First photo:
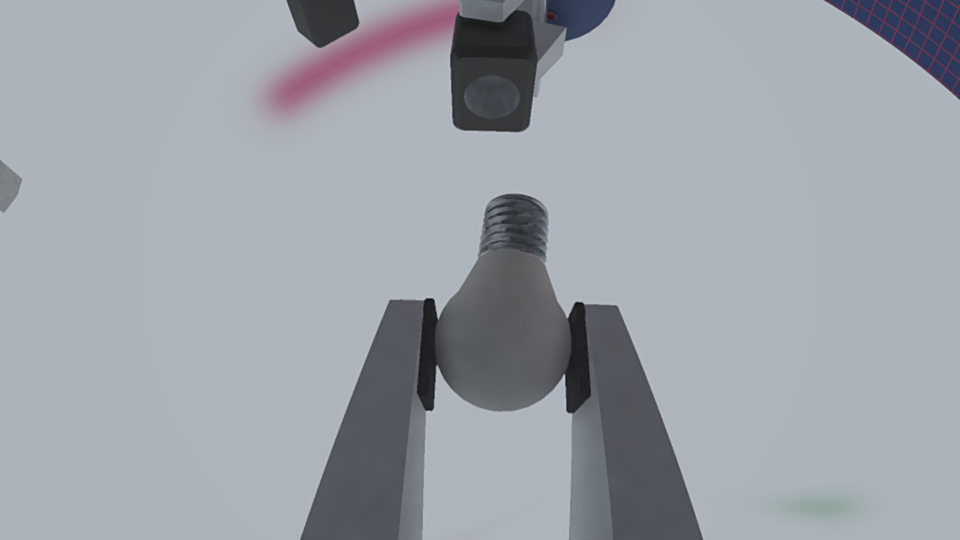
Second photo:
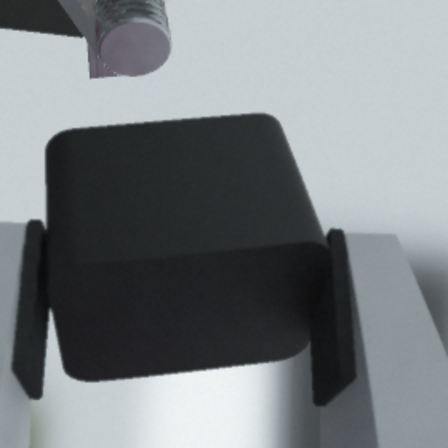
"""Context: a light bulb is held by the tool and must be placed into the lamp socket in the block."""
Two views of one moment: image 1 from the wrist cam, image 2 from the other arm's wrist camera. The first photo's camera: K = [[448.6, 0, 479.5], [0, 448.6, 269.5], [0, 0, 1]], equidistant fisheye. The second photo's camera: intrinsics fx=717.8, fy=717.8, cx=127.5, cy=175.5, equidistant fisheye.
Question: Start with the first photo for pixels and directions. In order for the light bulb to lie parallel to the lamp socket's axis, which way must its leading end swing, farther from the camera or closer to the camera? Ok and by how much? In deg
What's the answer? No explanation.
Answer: farther, 1 degree

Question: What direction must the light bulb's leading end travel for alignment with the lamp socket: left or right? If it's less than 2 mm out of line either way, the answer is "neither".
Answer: left

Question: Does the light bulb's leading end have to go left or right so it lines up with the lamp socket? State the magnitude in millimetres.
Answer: left, 6 mm

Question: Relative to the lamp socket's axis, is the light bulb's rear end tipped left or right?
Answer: left

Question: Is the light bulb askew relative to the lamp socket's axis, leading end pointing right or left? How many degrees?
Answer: right, 6 degrees

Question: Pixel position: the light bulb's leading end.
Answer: (516,212)

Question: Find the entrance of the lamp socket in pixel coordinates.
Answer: (491,97)

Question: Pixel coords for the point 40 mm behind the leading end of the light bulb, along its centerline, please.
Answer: (496,398)

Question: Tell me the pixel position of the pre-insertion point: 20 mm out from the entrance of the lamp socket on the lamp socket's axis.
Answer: (491,147)

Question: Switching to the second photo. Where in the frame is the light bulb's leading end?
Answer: (135,50)

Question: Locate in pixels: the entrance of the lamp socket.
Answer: (166,174)

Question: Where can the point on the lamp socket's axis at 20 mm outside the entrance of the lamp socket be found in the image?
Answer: (149,87)

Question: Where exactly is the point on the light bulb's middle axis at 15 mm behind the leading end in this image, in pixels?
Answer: (128,3)

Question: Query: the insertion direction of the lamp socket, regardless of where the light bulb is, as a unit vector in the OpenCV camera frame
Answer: [0.09, 0.67, -0.73]

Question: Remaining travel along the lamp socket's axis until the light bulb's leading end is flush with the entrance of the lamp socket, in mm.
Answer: 40 mm

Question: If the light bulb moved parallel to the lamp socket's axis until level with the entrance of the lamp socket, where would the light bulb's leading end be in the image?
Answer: (164,204)

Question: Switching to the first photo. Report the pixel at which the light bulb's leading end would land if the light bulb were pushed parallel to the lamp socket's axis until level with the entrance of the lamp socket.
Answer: (512,97)

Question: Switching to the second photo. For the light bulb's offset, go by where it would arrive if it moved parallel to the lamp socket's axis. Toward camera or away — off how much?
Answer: 6 mm away from the camera.

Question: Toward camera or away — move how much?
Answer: 6 mm toward the camera.
